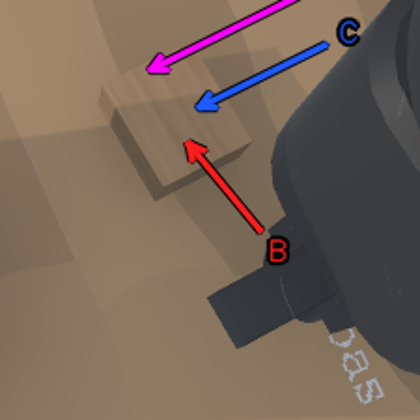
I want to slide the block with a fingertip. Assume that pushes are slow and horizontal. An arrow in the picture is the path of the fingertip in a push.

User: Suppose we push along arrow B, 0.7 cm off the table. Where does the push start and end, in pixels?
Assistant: From (260, 230) to (188, 143)

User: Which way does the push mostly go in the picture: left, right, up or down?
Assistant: up

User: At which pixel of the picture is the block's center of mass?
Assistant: (172, 121)

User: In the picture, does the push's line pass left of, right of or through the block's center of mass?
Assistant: Through it

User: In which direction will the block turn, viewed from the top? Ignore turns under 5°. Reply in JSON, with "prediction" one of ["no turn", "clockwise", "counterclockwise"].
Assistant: {"prediction": "no turn"}
